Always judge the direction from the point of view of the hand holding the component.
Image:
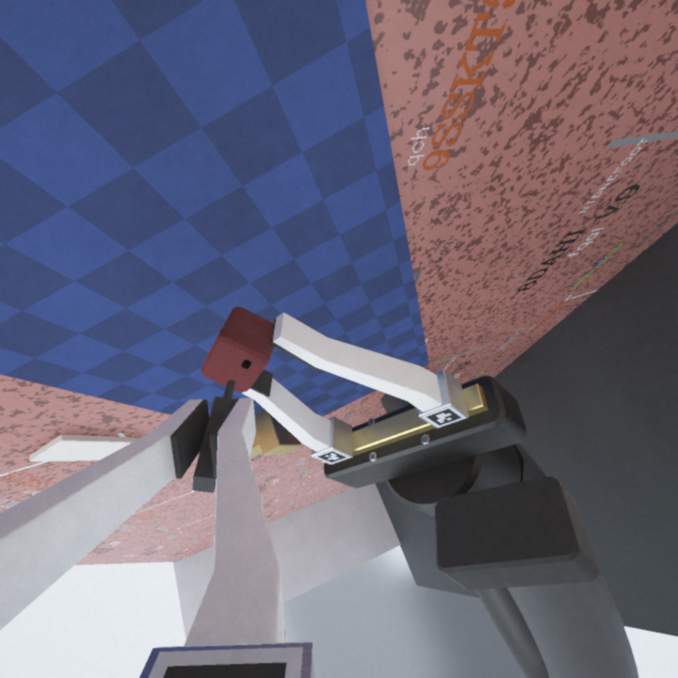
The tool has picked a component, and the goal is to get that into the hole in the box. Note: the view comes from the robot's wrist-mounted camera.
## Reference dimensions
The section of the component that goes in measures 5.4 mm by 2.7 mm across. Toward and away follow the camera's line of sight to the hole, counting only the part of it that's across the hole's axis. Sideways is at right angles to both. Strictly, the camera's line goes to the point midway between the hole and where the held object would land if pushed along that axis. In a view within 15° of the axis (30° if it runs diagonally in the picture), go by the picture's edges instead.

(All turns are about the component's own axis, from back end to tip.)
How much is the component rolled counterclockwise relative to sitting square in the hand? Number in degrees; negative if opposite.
-17
